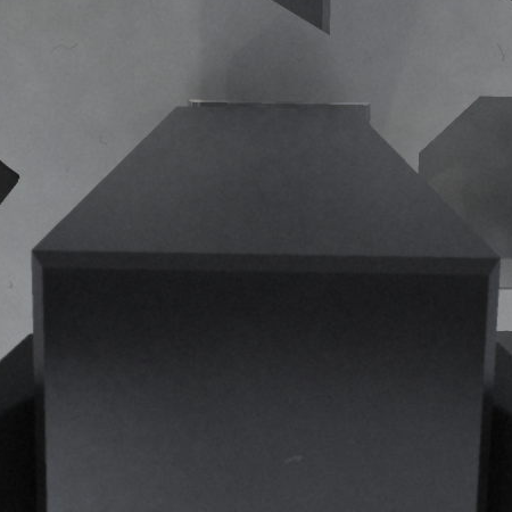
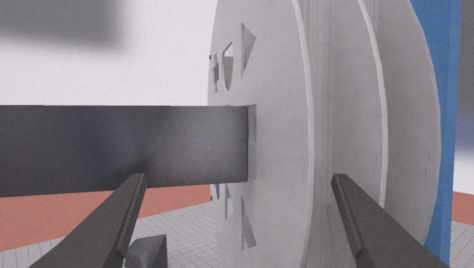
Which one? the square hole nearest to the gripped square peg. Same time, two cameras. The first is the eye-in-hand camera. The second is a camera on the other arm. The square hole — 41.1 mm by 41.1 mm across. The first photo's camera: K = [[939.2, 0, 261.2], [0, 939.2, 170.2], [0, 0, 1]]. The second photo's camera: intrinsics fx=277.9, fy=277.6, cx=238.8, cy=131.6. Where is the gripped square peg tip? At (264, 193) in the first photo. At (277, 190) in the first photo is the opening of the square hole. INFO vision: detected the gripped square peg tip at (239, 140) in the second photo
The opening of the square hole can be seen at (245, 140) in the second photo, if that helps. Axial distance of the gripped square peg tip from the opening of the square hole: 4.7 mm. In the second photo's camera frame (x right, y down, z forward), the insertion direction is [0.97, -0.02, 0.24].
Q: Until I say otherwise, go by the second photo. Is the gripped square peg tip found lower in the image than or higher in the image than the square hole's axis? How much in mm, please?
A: Lower, 0.4 mm

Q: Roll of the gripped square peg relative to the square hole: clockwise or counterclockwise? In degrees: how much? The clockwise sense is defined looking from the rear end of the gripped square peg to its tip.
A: 0.0 degrees

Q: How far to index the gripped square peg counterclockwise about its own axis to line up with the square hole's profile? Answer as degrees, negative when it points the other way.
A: 0.0

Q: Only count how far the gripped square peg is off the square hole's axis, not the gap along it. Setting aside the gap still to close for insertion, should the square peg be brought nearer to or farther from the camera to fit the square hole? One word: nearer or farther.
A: farther

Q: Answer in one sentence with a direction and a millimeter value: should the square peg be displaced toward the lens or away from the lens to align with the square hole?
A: It should be displaced 3.1 mm away from the lens.
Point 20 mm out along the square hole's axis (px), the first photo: (278, 207)
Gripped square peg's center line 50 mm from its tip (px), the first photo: (263, 245)
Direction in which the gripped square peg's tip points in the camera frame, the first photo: [0.00, -0.16, 0.99]
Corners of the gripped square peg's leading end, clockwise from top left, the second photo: (232, 109), (248, 108), (248, 179), (232, 166)
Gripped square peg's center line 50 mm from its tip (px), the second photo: (151, 143)
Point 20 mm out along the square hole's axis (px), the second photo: (213, 140)
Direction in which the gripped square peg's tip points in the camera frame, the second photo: [0.97, -0.02, 0.24]
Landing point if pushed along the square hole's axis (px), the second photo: (247, 140)
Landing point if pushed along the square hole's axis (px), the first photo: (264, 190)
